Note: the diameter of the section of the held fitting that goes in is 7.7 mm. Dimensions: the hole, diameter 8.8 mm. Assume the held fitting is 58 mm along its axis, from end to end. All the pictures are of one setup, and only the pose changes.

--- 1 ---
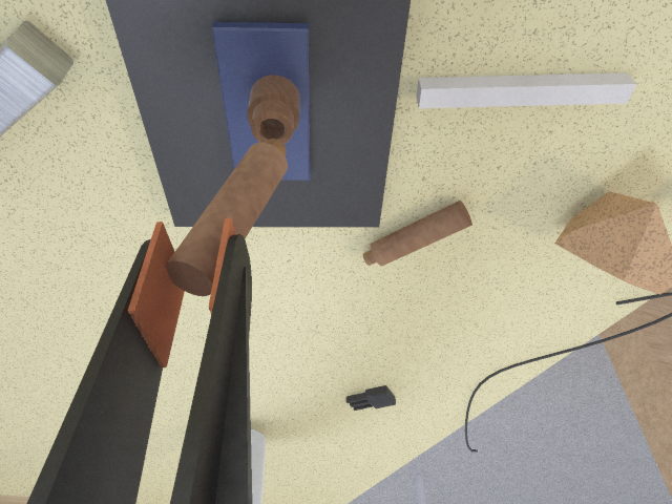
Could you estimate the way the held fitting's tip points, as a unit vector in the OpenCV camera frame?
[0.31, -0.71, 0.63]

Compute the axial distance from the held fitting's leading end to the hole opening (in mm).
10.4

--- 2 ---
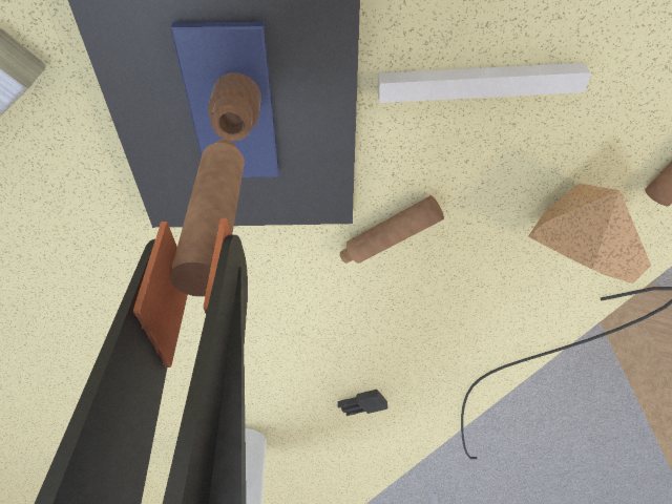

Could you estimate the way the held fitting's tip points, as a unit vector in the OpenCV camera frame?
[-0.03, -0.73, 0.69]

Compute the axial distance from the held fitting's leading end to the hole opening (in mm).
14.9

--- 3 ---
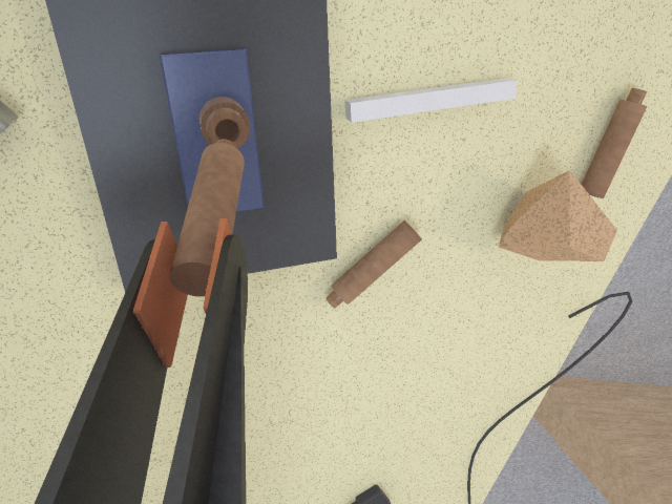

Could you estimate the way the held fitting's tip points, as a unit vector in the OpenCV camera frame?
[-0.03, -0.73, 0.69]

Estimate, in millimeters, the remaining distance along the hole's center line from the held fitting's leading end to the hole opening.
Unclear when looking along the axis: probably 8 to 28 mm. A side view would help.
